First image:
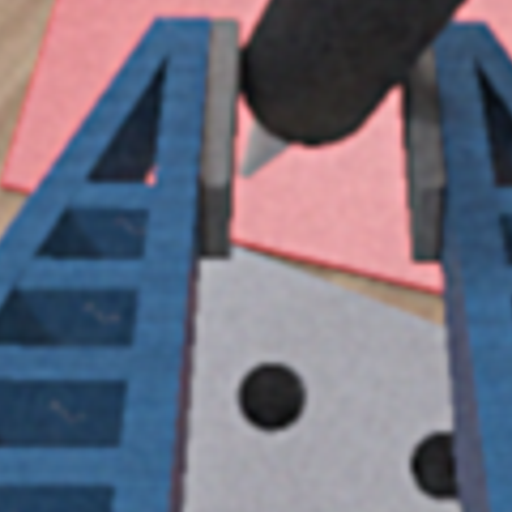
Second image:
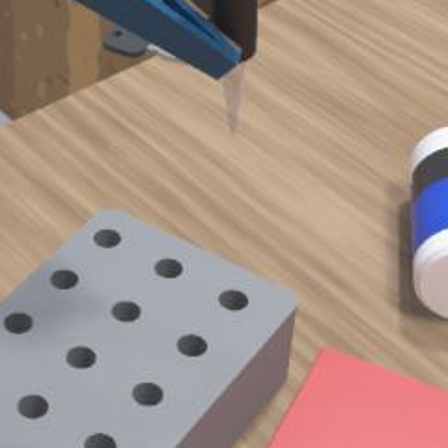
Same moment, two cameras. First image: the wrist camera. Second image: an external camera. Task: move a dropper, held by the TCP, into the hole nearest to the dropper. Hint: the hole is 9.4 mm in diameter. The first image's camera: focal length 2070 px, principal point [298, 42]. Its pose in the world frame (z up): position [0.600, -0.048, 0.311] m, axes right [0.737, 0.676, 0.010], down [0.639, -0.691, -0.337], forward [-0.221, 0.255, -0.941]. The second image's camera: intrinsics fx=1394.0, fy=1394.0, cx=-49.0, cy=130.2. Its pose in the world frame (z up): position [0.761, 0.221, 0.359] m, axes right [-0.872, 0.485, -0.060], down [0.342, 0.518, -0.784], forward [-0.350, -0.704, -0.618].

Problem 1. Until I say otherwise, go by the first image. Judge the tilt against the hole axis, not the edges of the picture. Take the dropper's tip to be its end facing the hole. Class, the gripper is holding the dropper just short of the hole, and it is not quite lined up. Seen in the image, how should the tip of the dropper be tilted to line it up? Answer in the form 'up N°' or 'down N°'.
down 2°

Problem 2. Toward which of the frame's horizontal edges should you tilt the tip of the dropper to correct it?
Toward the bottom edge

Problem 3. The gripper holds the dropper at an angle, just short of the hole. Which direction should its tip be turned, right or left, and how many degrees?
Right, 10 degrees

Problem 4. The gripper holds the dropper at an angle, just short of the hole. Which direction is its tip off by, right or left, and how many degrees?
Left, 10 degrees

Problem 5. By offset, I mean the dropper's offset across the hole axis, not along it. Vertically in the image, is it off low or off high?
High

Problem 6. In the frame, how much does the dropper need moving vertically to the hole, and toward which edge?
7 mm, toward the bottom edge
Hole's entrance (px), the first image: [272, 397]
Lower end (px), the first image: [245, 172]
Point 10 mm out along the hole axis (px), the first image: [271, 383]
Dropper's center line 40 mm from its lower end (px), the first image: [327, 50]
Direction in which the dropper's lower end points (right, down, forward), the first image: [-0.18, 0.30, 0.94]
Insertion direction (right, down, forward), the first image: [-0.01, 0.34, 0.94]
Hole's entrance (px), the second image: [192, 345]
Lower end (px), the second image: [233, 132]
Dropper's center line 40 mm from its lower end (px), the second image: [232, 26]
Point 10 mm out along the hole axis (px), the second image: [193, 323]
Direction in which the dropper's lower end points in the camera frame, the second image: [0.15, 0.67, 0.72]
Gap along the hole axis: 84 mm
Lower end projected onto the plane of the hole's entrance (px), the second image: [215, 344]
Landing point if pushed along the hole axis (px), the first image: [254, 345]
